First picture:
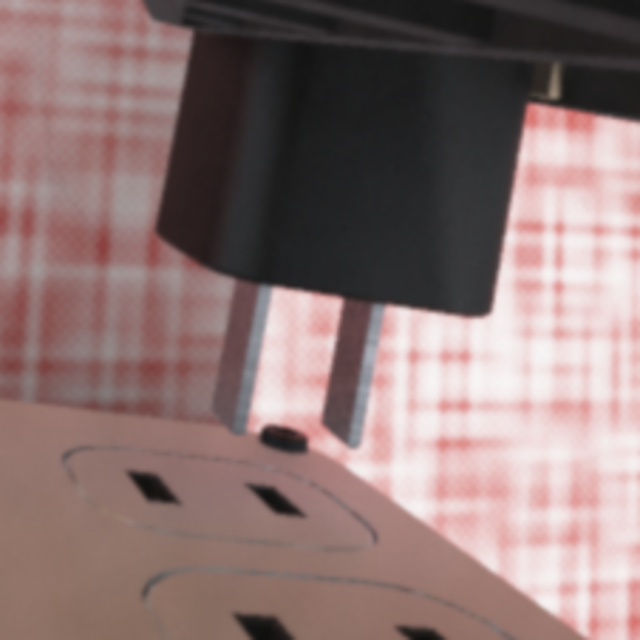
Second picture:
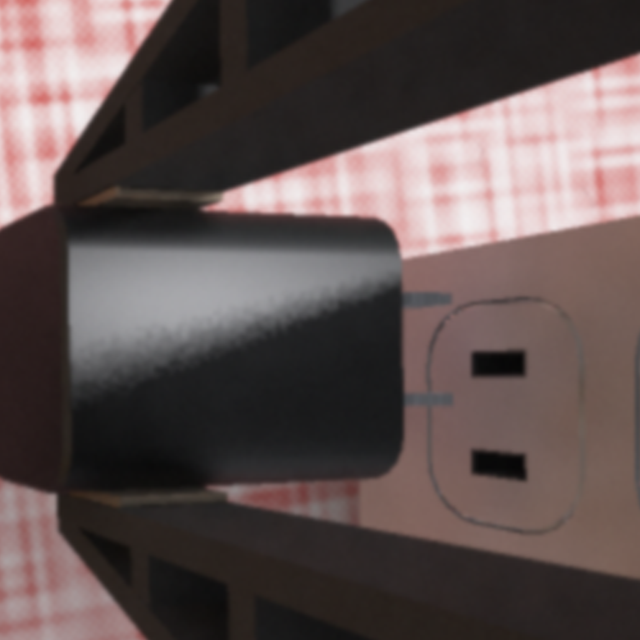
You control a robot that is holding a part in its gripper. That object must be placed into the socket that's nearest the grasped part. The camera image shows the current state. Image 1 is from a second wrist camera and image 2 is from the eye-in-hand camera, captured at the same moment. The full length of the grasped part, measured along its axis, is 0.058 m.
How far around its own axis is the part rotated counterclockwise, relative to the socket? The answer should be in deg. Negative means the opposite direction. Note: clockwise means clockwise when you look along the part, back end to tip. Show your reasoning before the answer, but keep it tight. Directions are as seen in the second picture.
Across its tip, its midline runs from (433, 295) to (435, 404)
Matched to the socket, that would run from (434, 295) to (434, 404)
So it's rolled about 1° counterclockwise
Answer: 1
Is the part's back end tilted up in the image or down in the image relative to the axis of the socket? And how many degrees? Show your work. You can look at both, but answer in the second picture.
Tip at (434, 350)
50 mm back along its center line: (79, 351)
If it were straight, that would be at (66, 352)
The difference has a component of 0.7 px down in the image
At about 8.48 px/mm, that's 0.7 / 8.48 = 0.1 mm
Its back end leans asin(0.1 / 50) = 0° that way
Answer: 0 degrees
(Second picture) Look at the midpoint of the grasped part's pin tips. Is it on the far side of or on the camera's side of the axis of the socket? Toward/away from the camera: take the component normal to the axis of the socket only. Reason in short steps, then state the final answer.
The second picture: tip at (434, 350), socket at (497, 414)
The first picture: tip at (284, 431), socket at (214, 493)
Let g be the gap along the axis, d the offset away from the second picture's camera, and s the offset downward in the second picture
s ≈ -8.3 mm
In the second picture it looks 6.4 mm out along the axis: 0.72 g + 0.7 d + 0.03 s = 6.4
In the first picture it looks 7.2 mm out along the axis: 0.96 g + 0.25 d - 0.11 s = 7.2
Solving: g = 5.6 mm, d = 3.8 mm
Answer: far side
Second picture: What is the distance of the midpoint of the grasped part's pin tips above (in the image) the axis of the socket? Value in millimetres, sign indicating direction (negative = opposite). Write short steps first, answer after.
Tip at (434, 350), socket at (497, 414)
Gap along the axis ≈ 5.5 mm
Pushed straight in, it lands at (471, 349)
Its miss has a component of 64.9 px up in the image
Scale that way ≈ 7.79 px/mm
Offset = 64.9 / 7.79 = 8.3 mm
Answer: 8.3
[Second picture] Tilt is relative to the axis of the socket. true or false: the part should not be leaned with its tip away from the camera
true
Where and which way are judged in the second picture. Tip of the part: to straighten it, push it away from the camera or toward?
Toward
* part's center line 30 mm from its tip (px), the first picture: (337, 143)
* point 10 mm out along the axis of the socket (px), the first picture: (231, 386)
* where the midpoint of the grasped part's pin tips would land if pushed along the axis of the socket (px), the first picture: (275, 486)
